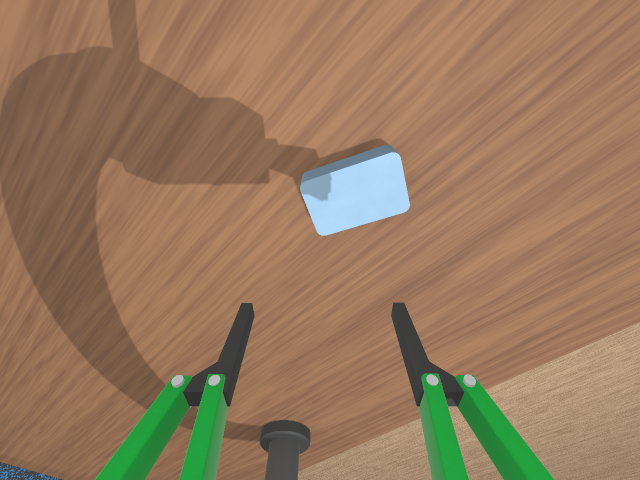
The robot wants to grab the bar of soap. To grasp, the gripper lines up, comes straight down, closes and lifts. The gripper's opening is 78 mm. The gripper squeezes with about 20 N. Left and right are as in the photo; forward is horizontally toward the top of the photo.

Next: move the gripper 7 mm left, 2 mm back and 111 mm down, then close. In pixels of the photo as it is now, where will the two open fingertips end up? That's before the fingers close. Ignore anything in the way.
(271, 221) and (357, 221)

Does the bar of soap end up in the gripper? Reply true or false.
false

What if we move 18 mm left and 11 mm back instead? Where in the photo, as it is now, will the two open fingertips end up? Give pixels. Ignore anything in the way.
(224, 323) and (358, 323)

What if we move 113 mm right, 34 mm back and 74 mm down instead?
(409, 274) and (501, 274)

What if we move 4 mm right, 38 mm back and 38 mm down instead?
(275, 310) and (380, 309)

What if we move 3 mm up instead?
(252, 314) and (393, 313)

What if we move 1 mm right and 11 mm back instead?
(257, 323) and (390, 323)

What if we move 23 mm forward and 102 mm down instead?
(275, 199) and (369, 198)

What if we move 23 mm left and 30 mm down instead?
(227, 276) and (347, 275)

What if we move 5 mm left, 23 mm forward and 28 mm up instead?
(223, 318) and (401, 317)
